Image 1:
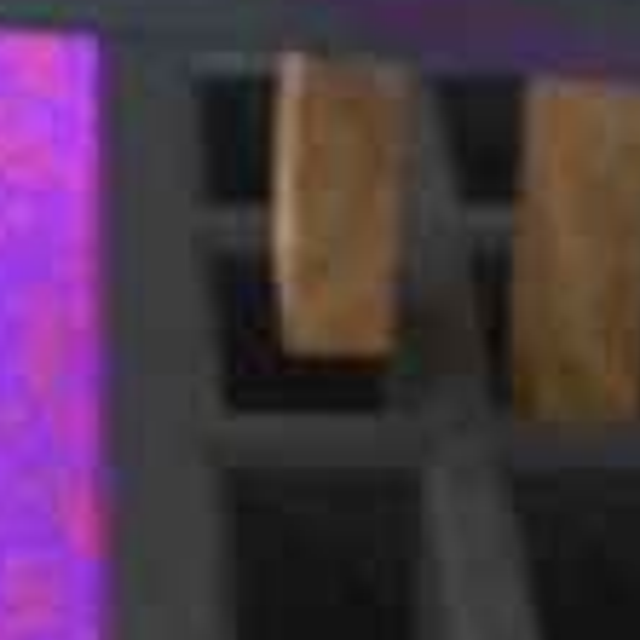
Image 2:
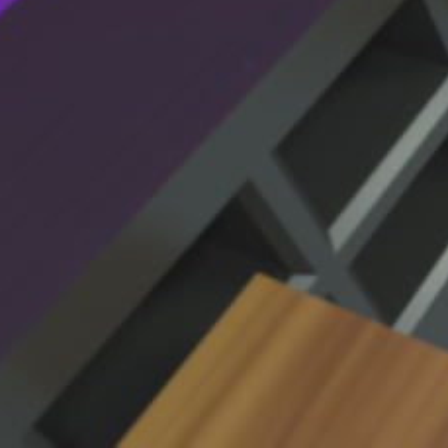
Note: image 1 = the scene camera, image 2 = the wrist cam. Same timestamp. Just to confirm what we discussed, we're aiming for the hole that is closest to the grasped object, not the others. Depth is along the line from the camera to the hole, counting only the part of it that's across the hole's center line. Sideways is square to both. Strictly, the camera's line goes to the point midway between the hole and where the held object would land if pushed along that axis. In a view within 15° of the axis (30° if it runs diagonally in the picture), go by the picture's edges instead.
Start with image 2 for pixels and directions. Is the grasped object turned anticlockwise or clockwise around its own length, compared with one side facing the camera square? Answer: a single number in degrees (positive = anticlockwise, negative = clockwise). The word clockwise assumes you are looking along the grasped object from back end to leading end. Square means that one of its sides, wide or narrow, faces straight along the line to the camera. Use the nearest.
-13
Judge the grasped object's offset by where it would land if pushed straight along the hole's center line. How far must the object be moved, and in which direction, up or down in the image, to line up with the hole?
2 mm up
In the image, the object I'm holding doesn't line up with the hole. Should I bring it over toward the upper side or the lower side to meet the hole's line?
upper
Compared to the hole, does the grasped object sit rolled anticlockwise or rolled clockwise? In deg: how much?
0°
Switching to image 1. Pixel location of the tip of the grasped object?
(330, 290)
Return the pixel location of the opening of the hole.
(311, 316)
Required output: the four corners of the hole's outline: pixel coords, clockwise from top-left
(211, 234), (392, 235), (418, 405), (223, 404)
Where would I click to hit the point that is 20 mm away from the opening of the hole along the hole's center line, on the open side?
(320, 105)
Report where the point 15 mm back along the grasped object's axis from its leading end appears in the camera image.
(338, 131)
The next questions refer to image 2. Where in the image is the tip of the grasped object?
(208, 375)
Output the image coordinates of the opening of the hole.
(188, 347)
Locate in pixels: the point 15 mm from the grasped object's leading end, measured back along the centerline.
(313, 427)
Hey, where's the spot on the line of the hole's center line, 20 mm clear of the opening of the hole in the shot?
(329, 414)
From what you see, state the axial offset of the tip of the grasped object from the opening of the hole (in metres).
0.003 m
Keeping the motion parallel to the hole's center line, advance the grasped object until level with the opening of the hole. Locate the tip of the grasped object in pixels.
(186, 365)
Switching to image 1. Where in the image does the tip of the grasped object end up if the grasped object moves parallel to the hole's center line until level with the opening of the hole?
(329, 324)
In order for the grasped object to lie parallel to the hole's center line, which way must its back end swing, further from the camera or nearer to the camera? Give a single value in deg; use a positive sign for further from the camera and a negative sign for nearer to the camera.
0
